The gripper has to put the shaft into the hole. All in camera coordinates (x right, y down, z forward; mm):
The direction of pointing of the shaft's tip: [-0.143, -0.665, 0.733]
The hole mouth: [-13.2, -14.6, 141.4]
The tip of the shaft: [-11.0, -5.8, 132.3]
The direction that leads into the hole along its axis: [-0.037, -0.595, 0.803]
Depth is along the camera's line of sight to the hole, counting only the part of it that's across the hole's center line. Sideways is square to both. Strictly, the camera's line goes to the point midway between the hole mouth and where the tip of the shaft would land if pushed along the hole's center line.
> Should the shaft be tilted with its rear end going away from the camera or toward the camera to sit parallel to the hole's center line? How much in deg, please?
toward, 5°

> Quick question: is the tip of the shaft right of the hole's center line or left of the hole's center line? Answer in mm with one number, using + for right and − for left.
2

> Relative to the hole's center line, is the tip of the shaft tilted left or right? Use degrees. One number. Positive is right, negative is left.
-7

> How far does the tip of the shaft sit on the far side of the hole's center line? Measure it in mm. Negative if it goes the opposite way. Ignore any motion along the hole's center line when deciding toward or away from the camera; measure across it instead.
1
